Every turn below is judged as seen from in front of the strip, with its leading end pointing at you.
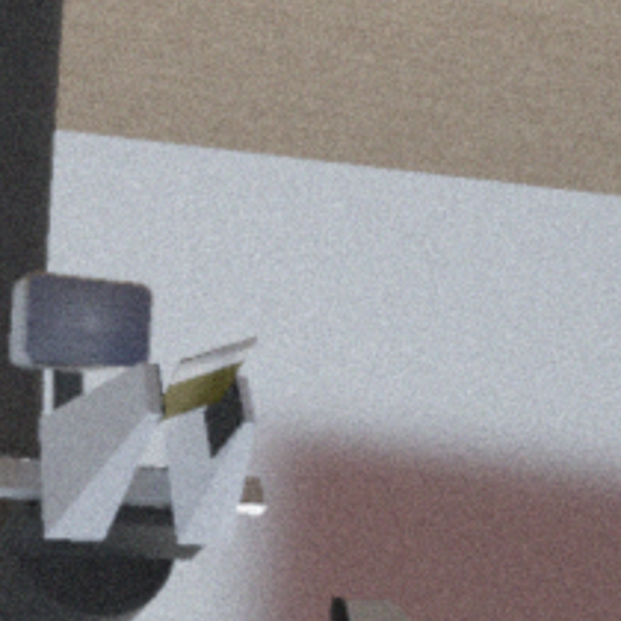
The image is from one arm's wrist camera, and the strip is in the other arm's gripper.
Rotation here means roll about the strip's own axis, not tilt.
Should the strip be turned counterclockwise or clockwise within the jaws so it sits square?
clockwise
